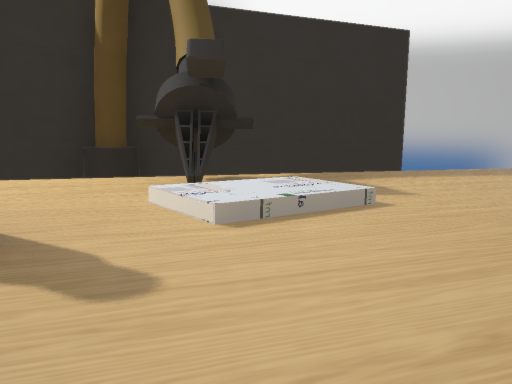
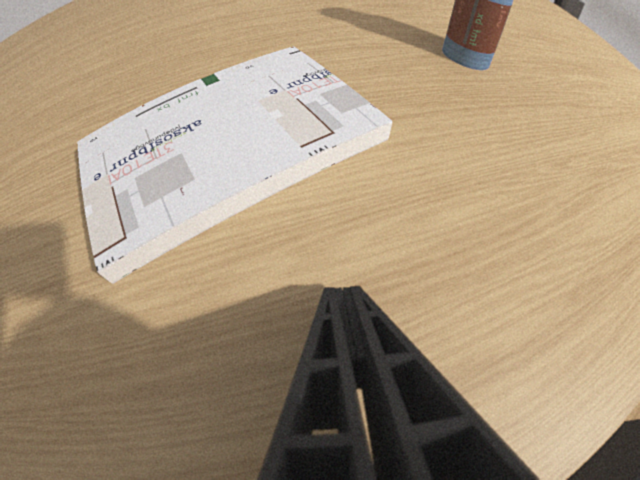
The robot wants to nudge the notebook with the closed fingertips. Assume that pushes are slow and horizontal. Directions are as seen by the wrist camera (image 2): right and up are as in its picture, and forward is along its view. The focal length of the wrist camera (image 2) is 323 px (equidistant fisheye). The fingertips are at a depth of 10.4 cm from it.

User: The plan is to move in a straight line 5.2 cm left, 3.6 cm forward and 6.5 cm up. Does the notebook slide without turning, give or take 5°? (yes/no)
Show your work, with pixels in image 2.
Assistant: The push goes from (341, 301) to (222, 142).
In image 2, it goes mostly up.
The center of mass is at (215, 132).
The push's line passes through the center of mass.
Pushing up, through the center of mass, slides it with almost no turn.
Answer: yes
